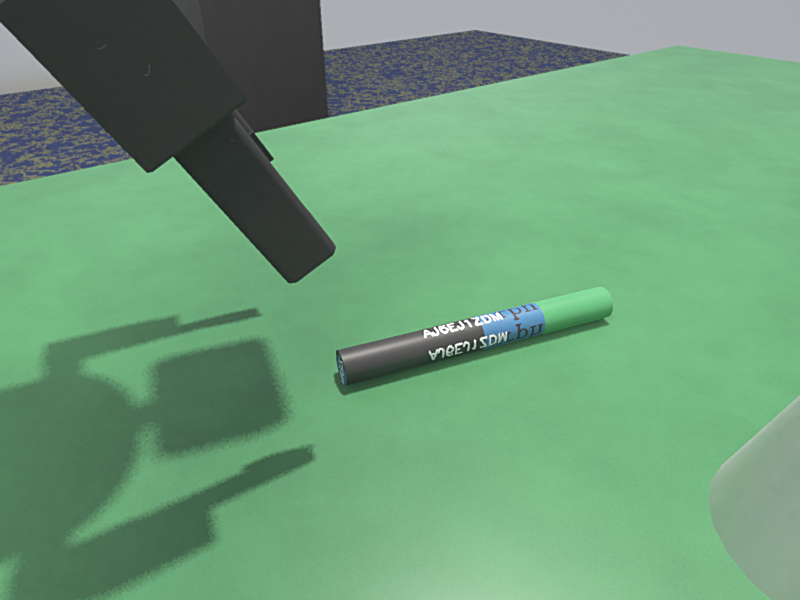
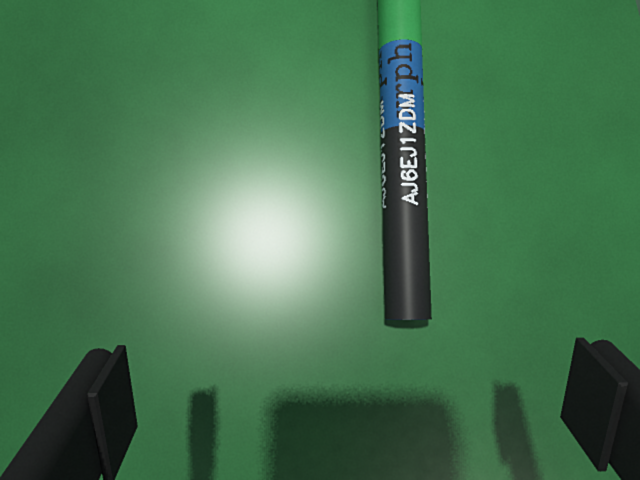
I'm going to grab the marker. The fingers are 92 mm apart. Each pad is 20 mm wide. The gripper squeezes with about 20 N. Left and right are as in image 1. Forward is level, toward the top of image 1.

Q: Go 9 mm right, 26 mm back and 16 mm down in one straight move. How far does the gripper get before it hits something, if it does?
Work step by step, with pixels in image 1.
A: Path of the gripper's tip: [279, 209] to [297, 276]
Height above the table: 75 mm to 59 mm
Nothing is in the way.
Answer: All the way
